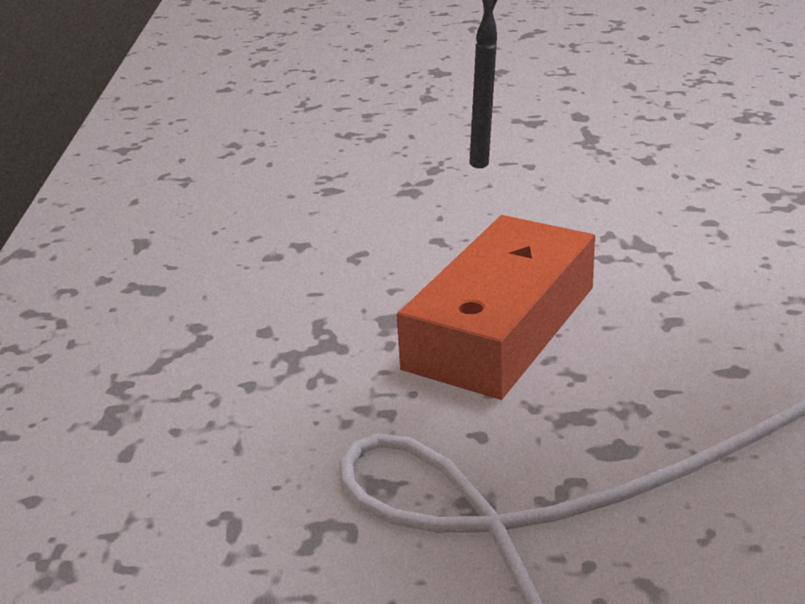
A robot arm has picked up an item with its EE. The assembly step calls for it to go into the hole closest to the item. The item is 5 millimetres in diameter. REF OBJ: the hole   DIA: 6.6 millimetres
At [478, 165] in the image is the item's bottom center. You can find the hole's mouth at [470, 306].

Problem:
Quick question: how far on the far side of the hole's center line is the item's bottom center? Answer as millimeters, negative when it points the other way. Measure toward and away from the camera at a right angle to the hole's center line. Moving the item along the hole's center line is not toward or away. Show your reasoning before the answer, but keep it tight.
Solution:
Bottom at [478, 165], hole at [470, 306]
Gap along the axis ≈ 40.3 mm
Pushed straight in, it lands at [481, 300]
Its miss has a component of 6.4 px away from the camera
Scale that way ≈ 1.94 px/mm
Offset = 6.4 / 1.94 = 3.3 mm
So: 3.3

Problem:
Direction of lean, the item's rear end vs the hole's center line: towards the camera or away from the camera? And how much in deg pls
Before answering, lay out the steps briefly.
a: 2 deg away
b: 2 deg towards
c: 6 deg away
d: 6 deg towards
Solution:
If it were straight, the item would be seen about 65° from end-on
It's seen about 63° from end-on
Its rear end leans 65 - 63 = 2° towards the camera, so its bottom points away from the camera
So: b

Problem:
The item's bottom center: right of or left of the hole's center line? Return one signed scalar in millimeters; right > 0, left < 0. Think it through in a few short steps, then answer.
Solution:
Bottom at [478, 165], hole at [470, 306]
Gap along the axis ≈ 40.3 mm
Pushed straight in, it lands at [481, 300]
Its miss has a component of 10.7 px right
Scale that way ≈ 3.68 px/mm
Offset = 10.7 / 3.68 = 2.9 mm
So: 2.9

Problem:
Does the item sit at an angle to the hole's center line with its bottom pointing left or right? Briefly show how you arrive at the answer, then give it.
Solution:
Bottom at [478, 165]
30 mm back along its center line: [485, 51]
If it were straight, that would be at [476, 49]
The difference has a component of 8.8 px right
At about 4.21 px/mm, that's 8.8 / 4.21 = 2.1 mm
Its rear end leans asin(2.1 / 30) = 4° that way, so its bottom points left
So: left
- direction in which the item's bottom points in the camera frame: [-0.01, 0.83, 0.56]
